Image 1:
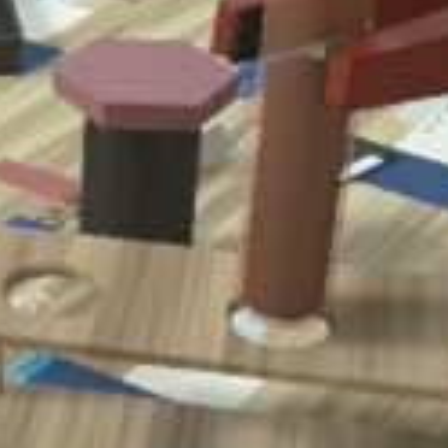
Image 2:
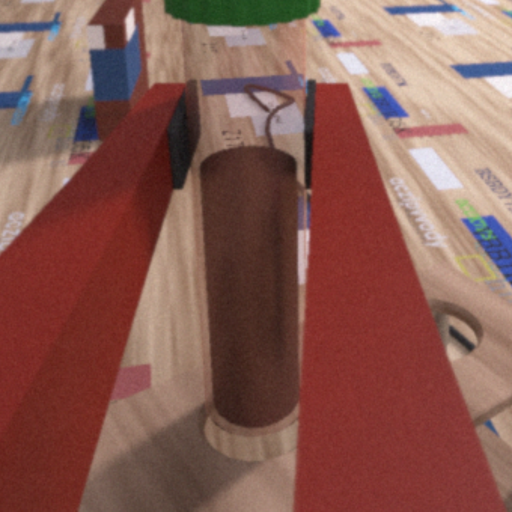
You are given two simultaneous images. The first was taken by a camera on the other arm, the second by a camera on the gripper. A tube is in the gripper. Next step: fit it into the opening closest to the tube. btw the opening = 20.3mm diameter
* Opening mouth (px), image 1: (280, 316)
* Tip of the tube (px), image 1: (281, 305)
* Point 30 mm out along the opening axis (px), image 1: (297, 183)
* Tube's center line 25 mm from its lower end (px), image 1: (295, 194)
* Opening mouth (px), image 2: (256, 415)
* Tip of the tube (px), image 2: (256, 402)
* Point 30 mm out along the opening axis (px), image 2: (252, 282)
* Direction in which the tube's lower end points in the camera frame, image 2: [-0.01, 0.93, 0.36]
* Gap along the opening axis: 2.8 mm
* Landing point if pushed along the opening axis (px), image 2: (257, 413)
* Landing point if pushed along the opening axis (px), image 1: (279, 317)
